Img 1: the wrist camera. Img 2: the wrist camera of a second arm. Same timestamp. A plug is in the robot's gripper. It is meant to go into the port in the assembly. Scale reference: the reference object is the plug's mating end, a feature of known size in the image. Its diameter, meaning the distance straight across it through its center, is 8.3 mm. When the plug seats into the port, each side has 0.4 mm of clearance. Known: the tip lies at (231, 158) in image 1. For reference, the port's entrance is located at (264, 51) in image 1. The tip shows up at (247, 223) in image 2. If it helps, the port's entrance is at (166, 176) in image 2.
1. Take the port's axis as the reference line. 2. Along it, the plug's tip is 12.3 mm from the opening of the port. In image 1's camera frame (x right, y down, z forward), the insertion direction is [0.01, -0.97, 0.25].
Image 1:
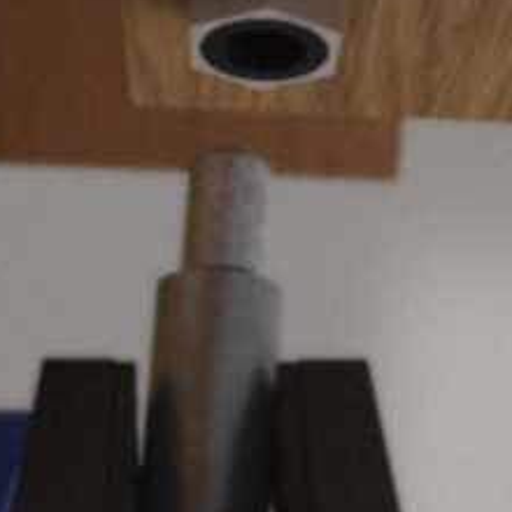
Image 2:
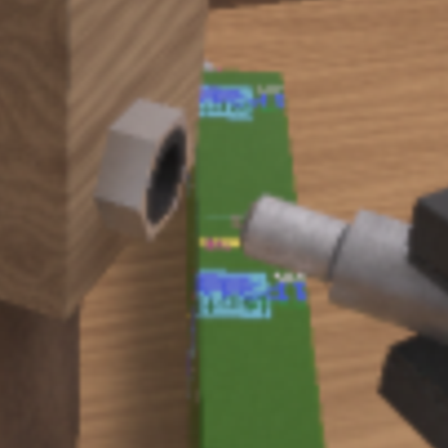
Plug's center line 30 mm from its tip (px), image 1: (208, 449)
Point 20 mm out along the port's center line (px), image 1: (259, 232)
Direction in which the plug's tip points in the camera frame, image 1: [0.06, -0.96, 0.26]
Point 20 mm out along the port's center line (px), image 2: (306, 217)
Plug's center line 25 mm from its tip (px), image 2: (427, 283)
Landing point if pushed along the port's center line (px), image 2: (163, 198)
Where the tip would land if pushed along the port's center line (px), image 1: (234, 47)

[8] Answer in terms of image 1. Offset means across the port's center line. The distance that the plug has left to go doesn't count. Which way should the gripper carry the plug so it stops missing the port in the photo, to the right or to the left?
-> It should carry it to the right.

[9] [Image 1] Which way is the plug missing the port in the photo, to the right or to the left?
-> It's missing it to the left.

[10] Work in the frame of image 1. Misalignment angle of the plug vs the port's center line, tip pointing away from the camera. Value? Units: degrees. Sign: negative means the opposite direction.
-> 0

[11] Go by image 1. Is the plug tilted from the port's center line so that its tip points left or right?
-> Right

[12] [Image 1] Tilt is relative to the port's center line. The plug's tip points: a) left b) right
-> b

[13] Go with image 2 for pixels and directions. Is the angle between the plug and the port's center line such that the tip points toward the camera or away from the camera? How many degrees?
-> Toward, 1°

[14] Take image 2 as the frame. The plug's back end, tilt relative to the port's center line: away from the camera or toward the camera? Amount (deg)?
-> Away, 1°
